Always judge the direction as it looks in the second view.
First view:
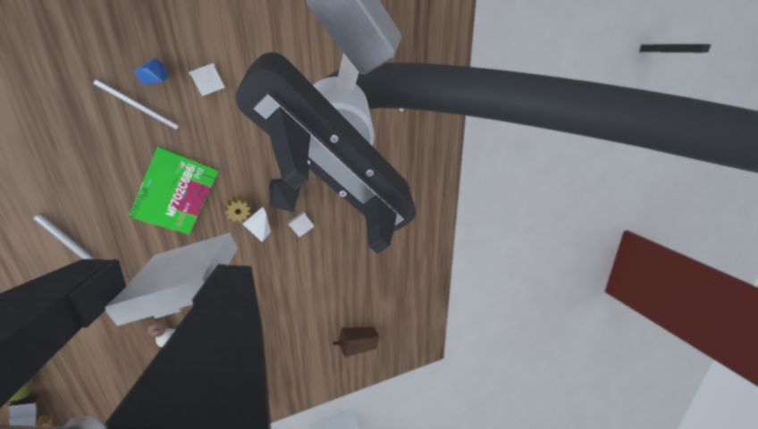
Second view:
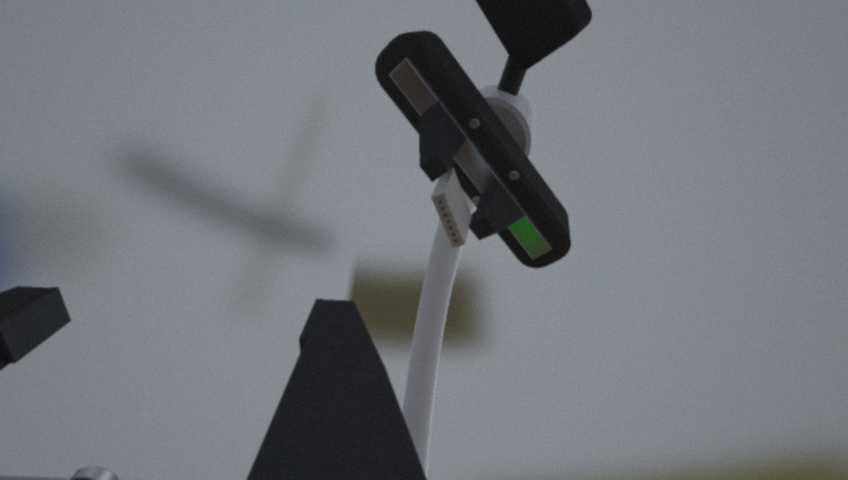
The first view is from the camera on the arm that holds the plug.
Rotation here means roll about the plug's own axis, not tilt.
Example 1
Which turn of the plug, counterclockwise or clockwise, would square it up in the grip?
counterclockwise
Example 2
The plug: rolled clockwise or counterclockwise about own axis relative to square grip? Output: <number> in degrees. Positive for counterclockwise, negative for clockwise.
-19
